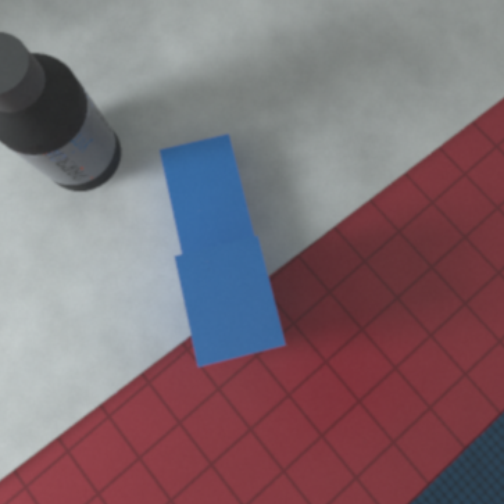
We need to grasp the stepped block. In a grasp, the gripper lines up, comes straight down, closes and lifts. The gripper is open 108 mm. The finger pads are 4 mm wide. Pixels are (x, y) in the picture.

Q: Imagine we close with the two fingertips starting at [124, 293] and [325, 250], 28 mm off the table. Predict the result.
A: It's held firmly, and lifts cleanly.
